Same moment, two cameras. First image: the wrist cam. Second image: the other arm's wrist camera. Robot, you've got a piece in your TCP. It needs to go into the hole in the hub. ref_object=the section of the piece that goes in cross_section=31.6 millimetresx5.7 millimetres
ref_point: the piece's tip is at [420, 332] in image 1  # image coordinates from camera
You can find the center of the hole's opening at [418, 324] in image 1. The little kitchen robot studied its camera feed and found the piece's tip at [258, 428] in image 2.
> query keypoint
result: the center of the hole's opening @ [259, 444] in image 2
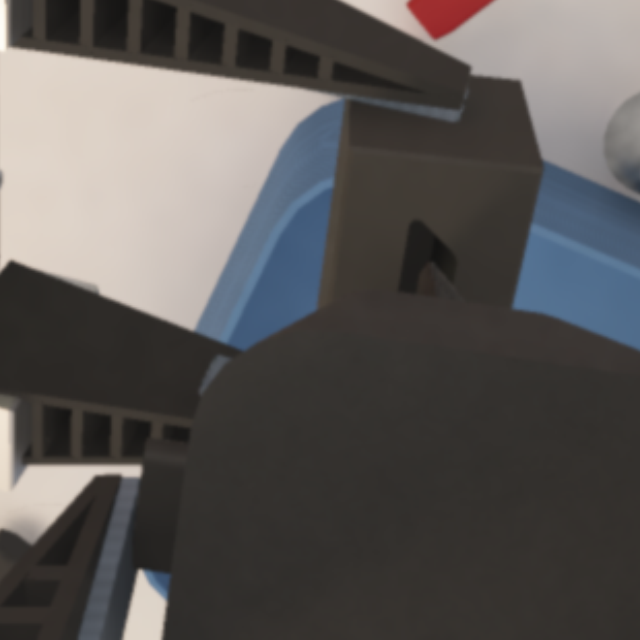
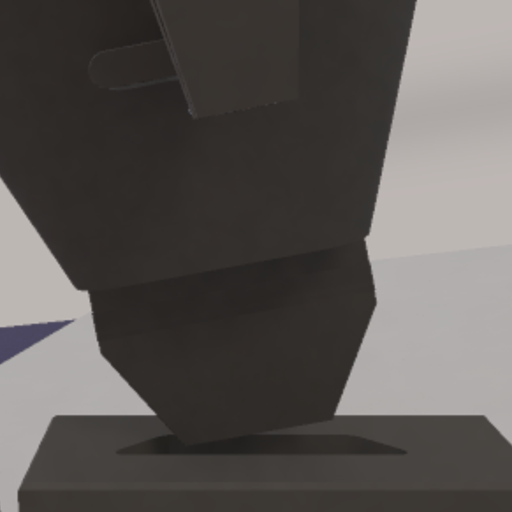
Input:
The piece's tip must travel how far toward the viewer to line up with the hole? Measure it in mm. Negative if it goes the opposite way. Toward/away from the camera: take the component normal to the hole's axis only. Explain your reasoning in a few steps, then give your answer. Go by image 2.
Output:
Image 2: leading end at [258, 428], hole at [259, 444]
Image 1: leading end at [420, 332], hole at [418, 324]
Let g be the gap along the axis, d the offset away from image 2's camera, and s the offset to the right in image 2
s ≈ -0.2 mm
In image 2 it looks 1.7 mm out along the axis: 0.95 g + 0.32 d = 1.7
In image 1 it looks 0.2 mm across the axis (right is positive): 0.97 d - 0.26 s = 0.2
Solving: g = 1.7 mm, d = 0.2 mm
=> 0.2
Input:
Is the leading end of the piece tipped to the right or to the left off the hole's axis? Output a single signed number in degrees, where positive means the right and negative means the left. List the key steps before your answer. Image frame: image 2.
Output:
Leading end at [258, 428]
30 mm back along its center line: [208, 173]
If it were straight, that would be at [258, 168]
The difference has a component of 49.9 px to the left
At about 8.79 px/mm, that's 49.9 / 8.79 = 5.7 mm
Its rear end leans asin(5.7 / 30) = 11° that way, so its leading end points to the right
=> 11
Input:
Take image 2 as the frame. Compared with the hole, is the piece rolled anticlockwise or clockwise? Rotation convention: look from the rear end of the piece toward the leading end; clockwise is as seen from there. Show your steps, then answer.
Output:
Across its leading end, its midline runs from [187, 441] to [329, 416]
Matched to the hole, that would run from [187, 442] to [328, 415]
So it's rolled about 2° clockwise
=> clockwise
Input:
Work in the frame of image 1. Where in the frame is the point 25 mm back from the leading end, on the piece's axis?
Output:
[438, 445]
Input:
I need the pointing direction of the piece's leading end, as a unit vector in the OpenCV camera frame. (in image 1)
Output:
[0.03, -0.26, 0.97]
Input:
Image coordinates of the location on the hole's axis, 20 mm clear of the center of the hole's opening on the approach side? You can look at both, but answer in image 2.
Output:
[260, 272]
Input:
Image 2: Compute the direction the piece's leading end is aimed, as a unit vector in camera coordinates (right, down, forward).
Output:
[0.19, 0.98, 0.05]
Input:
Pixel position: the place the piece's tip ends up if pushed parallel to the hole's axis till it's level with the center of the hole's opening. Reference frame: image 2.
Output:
[258, 444]
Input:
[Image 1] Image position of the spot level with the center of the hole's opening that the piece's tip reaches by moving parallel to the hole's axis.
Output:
[420, 323]
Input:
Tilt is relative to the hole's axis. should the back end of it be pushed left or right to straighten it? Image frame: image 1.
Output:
left
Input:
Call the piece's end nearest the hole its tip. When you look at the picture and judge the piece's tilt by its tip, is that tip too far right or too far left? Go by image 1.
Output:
The tip is too far left.
